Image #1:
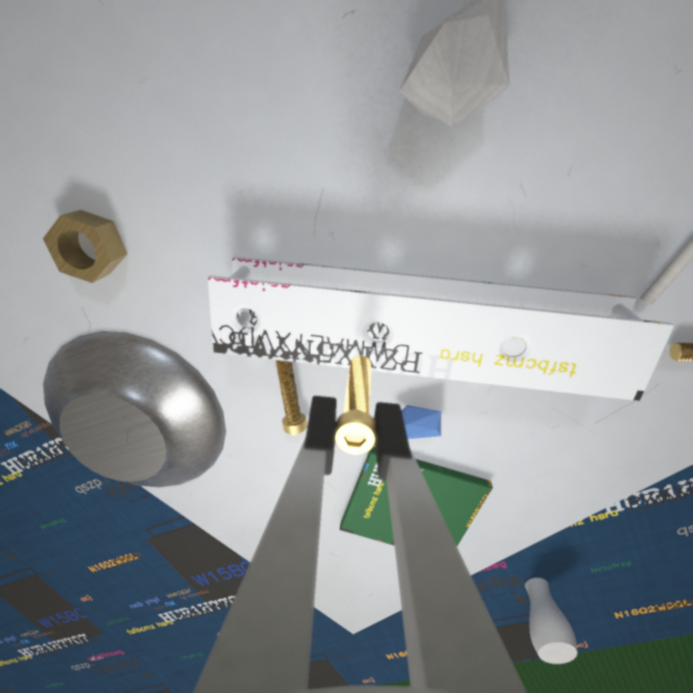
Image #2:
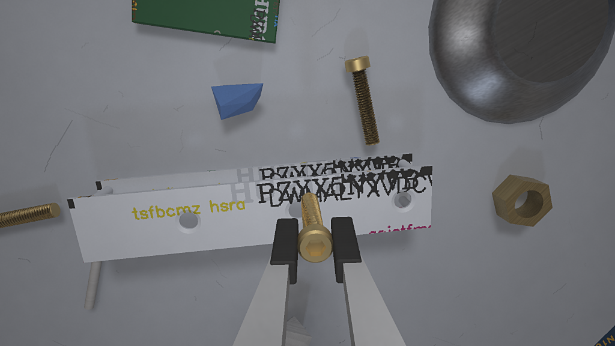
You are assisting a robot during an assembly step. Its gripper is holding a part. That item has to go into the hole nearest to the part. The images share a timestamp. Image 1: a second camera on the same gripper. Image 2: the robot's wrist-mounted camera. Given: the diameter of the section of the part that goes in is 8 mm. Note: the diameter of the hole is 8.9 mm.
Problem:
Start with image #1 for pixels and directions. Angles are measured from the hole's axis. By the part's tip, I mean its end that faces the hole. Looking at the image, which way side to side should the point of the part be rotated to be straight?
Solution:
Right
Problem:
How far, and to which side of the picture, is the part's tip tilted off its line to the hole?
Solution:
2° to the left
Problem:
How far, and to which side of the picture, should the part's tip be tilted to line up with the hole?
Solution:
2° to the right
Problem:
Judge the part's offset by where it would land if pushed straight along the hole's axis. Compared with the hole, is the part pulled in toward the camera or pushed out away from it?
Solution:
Pushed out
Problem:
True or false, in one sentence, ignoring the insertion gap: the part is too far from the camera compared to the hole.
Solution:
True, it is too far from the camera.
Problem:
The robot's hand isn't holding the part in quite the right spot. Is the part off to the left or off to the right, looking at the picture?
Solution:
It's off to the left.
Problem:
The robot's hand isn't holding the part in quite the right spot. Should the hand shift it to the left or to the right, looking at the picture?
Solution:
It should shift it to the right.
